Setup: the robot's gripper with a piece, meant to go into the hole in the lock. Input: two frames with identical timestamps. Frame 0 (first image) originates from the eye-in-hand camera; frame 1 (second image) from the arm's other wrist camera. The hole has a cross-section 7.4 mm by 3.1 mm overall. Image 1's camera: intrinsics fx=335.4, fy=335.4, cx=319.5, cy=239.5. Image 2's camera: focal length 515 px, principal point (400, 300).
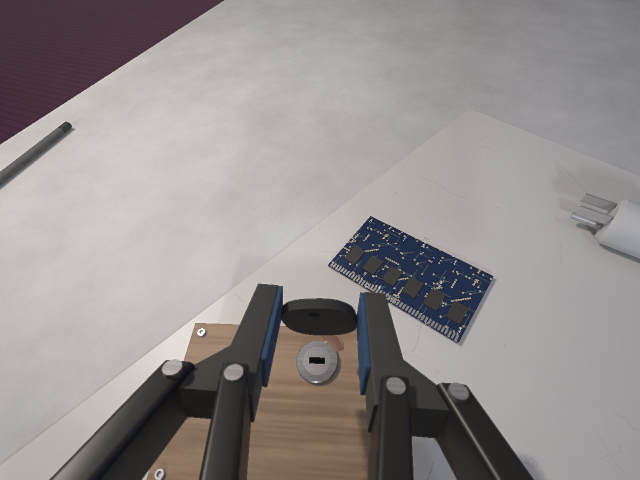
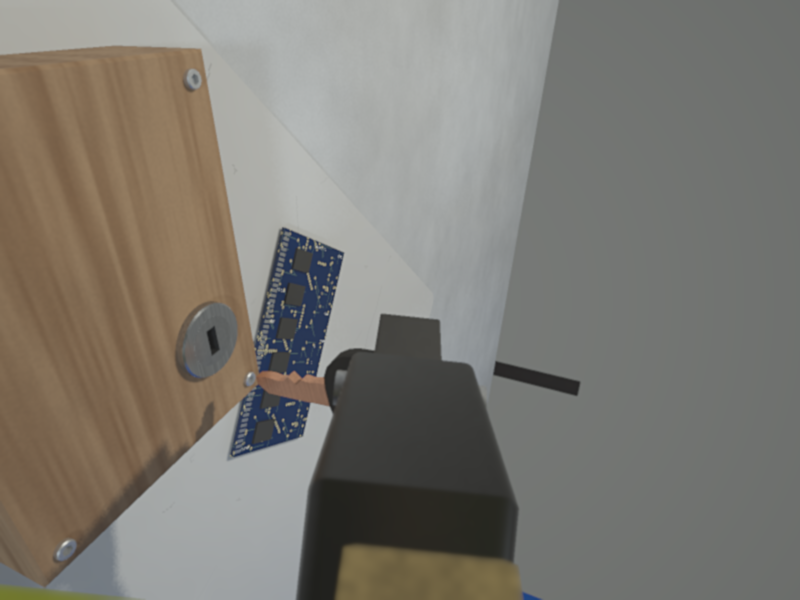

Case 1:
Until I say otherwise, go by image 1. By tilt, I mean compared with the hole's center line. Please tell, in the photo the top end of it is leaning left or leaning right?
left
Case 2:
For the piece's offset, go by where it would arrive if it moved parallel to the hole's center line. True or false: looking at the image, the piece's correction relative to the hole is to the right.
False
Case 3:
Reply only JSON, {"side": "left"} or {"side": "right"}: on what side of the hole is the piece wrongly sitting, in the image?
{"side": "right"}
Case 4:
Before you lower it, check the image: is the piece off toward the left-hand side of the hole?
No
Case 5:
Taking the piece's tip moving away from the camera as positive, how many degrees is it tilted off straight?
2°
